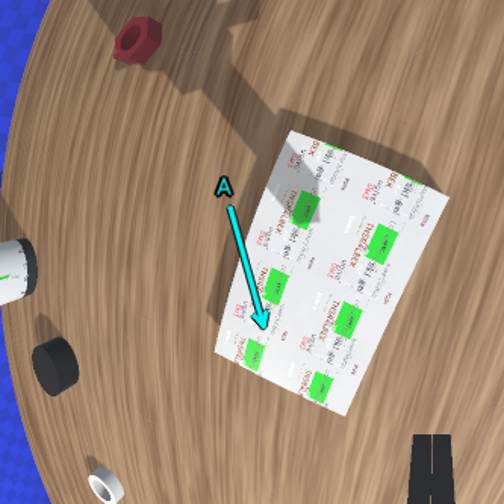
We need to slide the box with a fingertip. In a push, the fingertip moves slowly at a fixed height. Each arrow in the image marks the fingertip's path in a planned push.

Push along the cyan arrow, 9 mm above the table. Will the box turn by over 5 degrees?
Yes.

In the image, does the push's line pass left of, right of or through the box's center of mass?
Left of it

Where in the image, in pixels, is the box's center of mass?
(320, 276)

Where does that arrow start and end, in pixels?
From (230, 207) to (263, 325)
